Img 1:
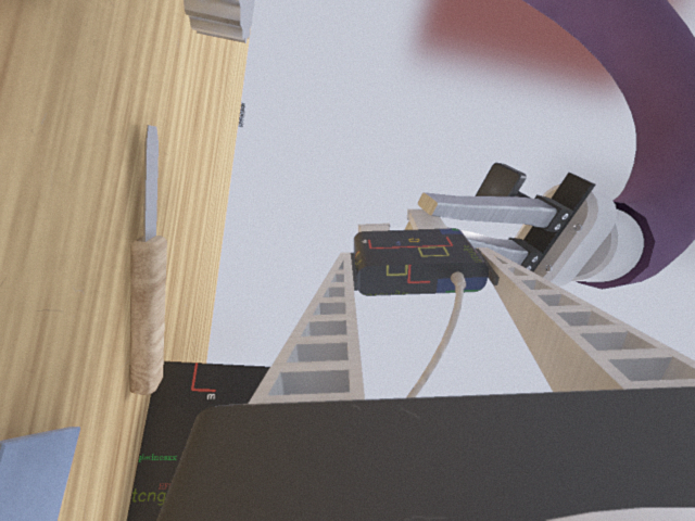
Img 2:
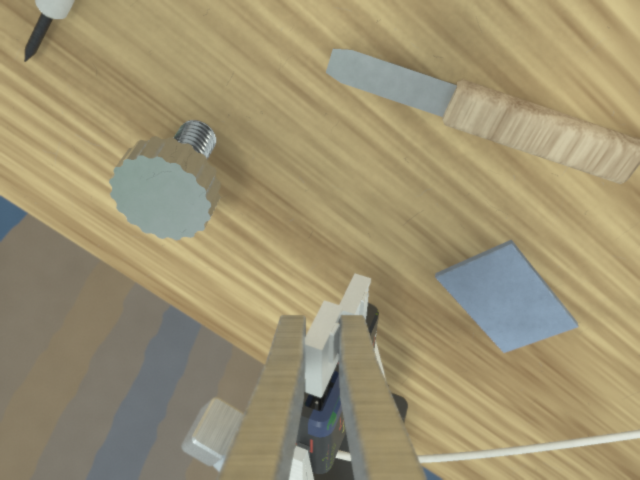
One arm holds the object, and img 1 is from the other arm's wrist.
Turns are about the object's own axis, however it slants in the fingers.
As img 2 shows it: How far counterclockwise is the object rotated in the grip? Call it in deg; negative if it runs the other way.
-22
